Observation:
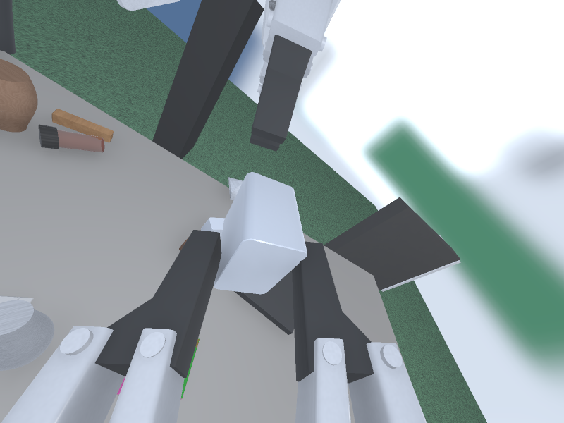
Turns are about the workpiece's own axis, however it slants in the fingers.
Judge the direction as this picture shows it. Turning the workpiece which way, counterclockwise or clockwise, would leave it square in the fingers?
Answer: Counterclockwise

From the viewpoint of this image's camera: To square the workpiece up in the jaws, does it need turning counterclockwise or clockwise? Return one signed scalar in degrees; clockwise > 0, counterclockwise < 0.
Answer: -20.0

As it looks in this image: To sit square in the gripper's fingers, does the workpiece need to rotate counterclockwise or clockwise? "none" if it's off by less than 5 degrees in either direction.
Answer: Counterclockwise

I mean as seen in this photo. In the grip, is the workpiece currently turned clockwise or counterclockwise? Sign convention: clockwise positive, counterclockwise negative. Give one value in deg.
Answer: 20.0
